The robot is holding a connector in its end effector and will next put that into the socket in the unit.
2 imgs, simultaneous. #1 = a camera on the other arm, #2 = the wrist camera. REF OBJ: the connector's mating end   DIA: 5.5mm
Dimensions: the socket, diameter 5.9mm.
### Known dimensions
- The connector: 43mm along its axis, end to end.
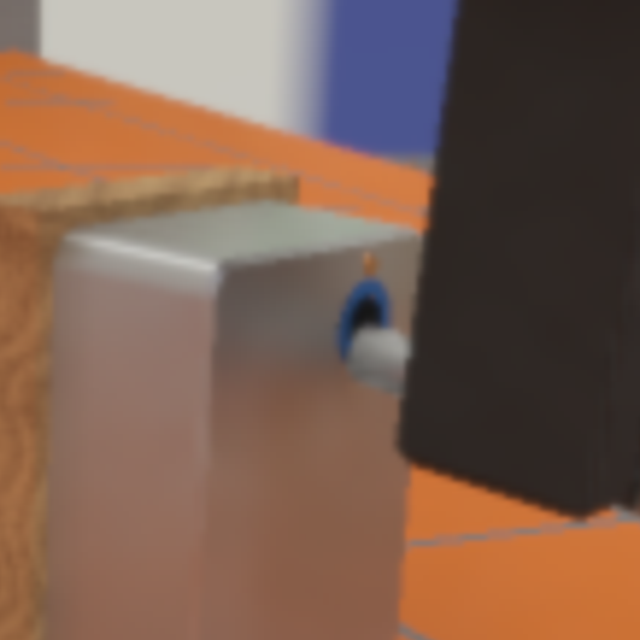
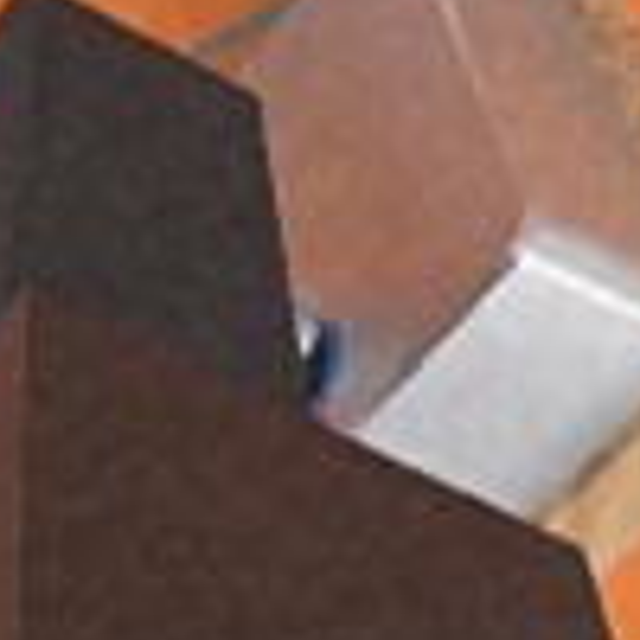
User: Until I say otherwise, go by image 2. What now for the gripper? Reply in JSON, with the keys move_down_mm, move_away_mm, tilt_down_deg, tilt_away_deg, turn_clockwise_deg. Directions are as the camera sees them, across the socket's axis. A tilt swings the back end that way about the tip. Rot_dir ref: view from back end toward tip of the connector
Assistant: {"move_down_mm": 2.8, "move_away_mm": -0.5, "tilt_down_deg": 3, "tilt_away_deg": -7, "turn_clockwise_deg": 0}
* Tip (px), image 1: [356, 350]
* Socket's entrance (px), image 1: [364, 325]
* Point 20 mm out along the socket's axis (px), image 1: [544, 364]
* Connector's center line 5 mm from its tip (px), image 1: [400, 366]
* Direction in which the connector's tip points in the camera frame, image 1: [-0.85, -0.37, 0.37]
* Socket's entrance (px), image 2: [306, 374]
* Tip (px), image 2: [310, 336]
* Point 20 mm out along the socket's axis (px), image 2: [85, 279]
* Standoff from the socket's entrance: 1 mm
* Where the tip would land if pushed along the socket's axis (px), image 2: [316, 339]
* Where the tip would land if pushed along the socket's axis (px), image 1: [351, 349]
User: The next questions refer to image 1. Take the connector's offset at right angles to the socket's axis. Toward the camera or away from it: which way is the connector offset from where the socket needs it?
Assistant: Toward
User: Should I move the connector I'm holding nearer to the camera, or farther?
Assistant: I should move it farther.
